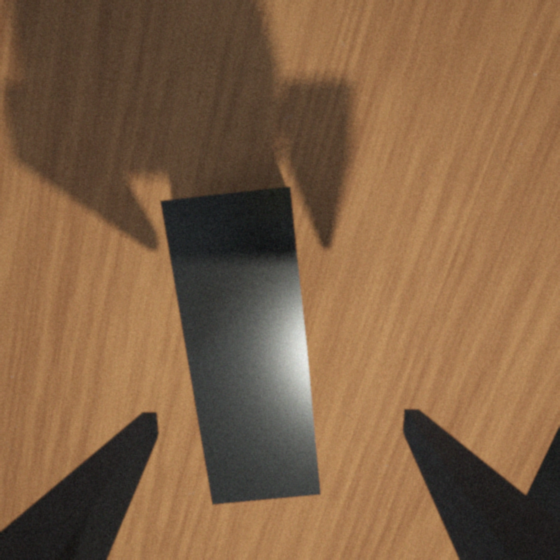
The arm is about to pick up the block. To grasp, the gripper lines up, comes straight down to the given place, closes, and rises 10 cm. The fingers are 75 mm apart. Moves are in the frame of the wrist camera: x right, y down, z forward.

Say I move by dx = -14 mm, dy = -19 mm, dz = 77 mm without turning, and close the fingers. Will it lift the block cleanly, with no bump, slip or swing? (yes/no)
yes

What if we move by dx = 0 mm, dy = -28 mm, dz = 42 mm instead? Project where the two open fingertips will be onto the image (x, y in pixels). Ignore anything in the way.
(189, 317) and (371, 315)

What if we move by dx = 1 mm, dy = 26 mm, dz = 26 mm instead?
(181, 465) and (382, 463)

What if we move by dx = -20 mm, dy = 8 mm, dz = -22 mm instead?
(50, 486) and (350, 483)

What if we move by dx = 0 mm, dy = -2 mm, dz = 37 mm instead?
(186, 382) and (374, 380)

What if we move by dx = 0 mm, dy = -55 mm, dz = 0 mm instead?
(157, 244) and (402, 241)

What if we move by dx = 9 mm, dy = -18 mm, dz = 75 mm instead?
(223, 332) and (374, 330)

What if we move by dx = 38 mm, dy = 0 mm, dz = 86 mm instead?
(280, 362) and (423, 361)

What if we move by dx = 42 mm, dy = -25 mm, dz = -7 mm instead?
(297, 345) and (557, 342)
